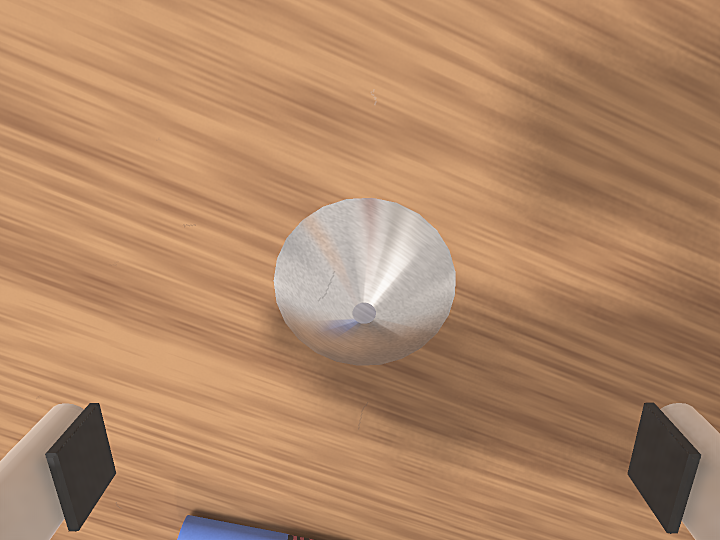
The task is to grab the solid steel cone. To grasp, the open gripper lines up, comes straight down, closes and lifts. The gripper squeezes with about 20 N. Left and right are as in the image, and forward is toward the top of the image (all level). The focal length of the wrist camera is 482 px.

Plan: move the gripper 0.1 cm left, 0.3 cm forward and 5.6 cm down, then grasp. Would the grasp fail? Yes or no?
Yes
